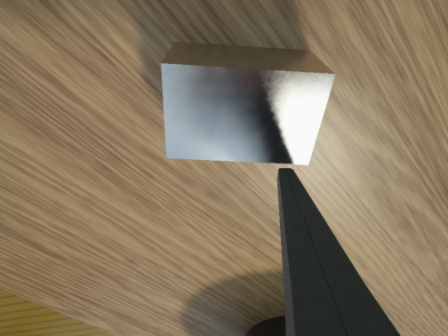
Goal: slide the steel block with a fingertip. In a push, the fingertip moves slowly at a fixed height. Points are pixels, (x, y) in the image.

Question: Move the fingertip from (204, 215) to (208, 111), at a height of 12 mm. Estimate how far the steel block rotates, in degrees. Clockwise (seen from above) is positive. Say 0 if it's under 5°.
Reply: 19
